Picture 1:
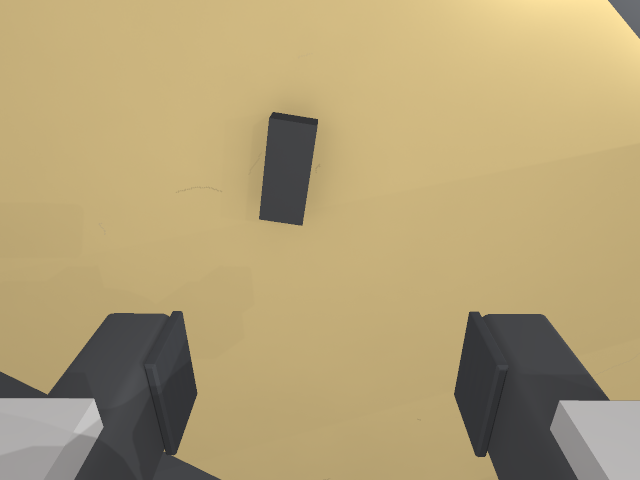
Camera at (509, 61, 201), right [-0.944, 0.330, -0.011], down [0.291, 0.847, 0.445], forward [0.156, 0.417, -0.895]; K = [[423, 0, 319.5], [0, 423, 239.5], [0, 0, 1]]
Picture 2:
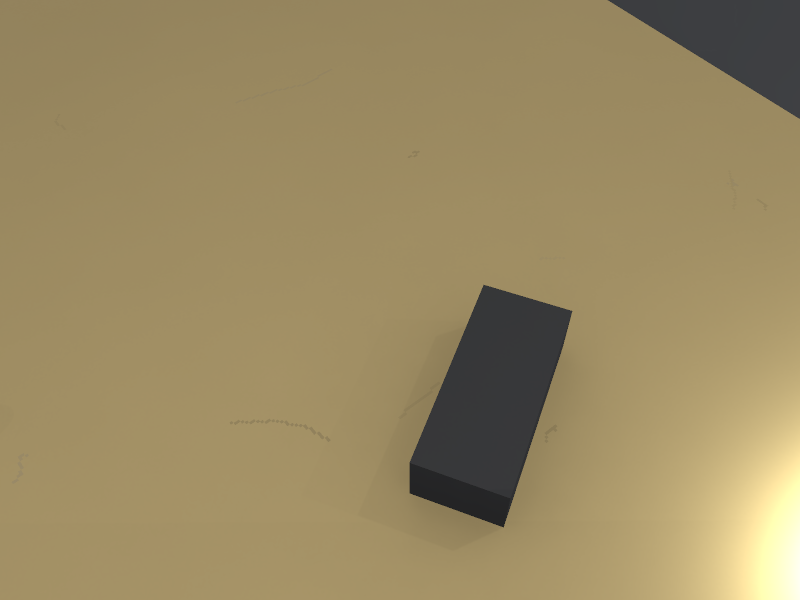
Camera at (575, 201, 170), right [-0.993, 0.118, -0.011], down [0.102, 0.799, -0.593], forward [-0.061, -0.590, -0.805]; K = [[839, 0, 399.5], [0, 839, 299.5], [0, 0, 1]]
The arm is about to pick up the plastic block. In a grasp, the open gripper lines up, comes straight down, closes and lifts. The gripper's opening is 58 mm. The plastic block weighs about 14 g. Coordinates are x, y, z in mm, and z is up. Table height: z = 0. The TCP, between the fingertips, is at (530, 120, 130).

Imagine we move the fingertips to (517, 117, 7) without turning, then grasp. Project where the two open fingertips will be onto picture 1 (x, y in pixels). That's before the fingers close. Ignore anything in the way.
(287, 162) and (411, 162)

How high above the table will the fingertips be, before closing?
7 mm

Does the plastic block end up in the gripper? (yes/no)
no

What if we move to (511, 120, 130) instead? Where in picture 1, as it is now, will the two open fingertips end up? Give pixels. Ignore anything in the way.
(272, 330) and (552, 331)

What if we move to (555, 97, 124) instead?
(46, 284) and (315, 284)

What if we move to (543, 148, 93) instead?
(224, 348) and (402, 348)

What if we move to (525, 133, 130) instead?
(232, 389) and (489, 390)

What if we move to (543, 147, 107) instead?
(214, 377) and (411, 378)

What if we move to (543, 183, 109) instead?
(260, 459) and (437, 461)

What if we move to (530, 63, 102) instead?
(109, 76) and (373, 75)
